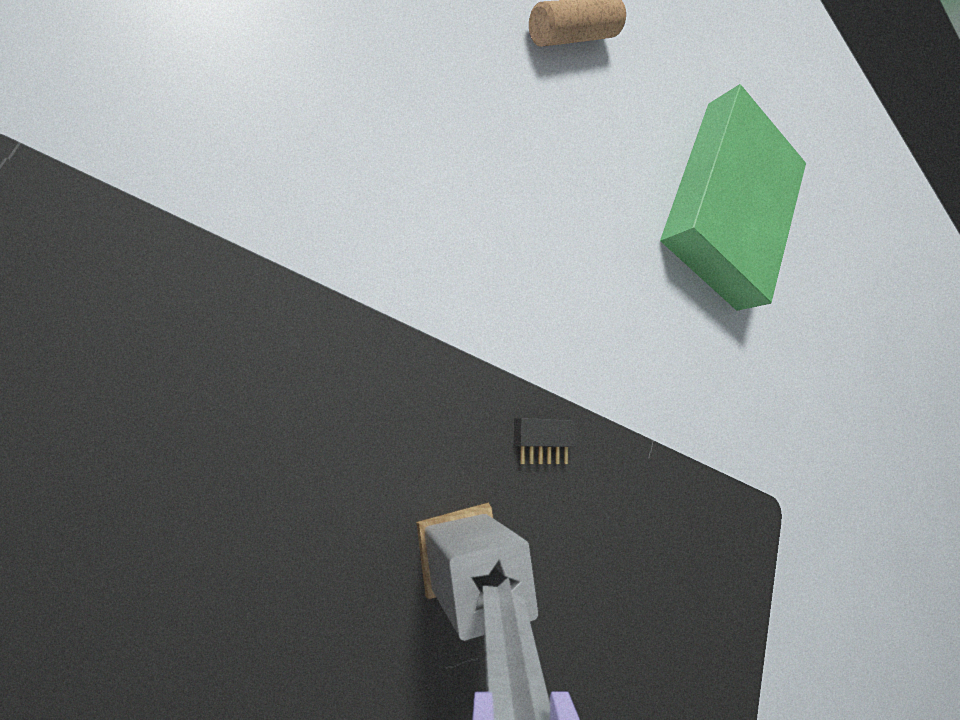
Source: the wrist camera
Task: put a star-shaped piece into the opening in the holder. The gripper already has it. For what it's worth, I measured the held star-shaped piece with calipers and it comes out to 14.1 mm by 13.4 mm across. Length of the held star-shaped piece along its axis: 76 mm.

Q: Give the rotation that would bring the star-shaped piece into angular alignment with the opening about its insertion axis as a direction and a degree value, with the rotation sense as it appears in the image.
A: anticlockwise 7.8 deg

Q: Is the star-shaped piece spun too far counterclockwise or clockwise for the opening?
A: Clockwise

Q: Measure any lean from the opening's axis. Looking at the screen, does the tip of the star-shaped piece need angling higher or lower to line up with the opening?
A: Lower

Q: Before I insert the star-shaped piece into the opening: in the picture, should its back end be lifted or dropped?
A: Lifted

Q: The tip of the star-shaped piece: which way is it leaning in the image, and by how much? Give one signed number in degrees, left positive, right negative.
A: -16.0°

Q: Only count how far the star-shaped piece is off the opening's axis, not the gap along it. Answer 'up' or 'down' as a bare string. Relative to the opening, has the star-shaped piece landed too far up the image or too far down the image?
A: down
